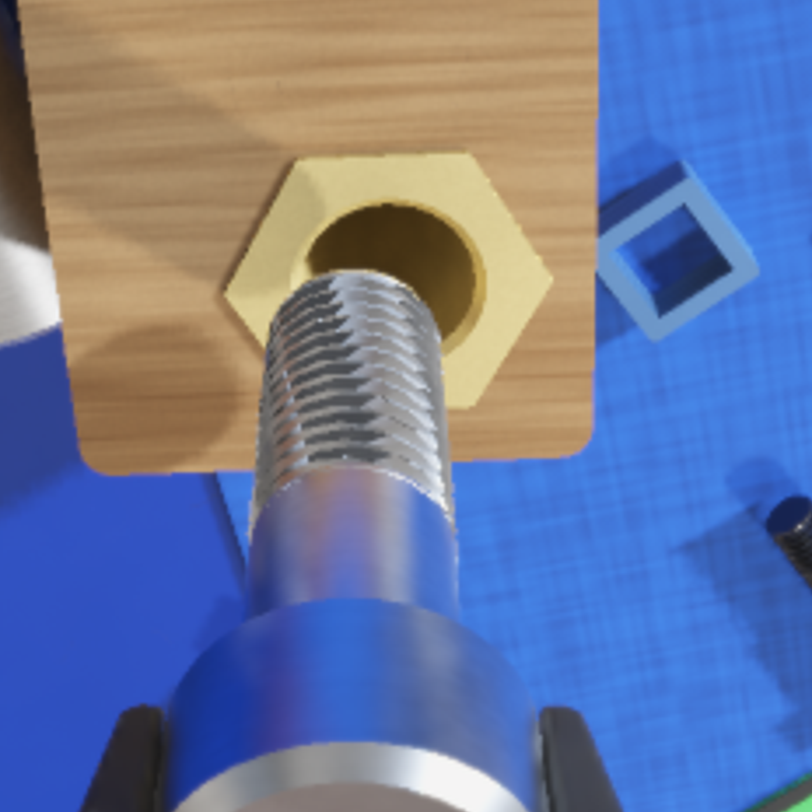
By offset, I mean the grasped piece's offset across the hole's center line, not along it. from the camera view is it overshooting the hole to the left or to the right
to the left
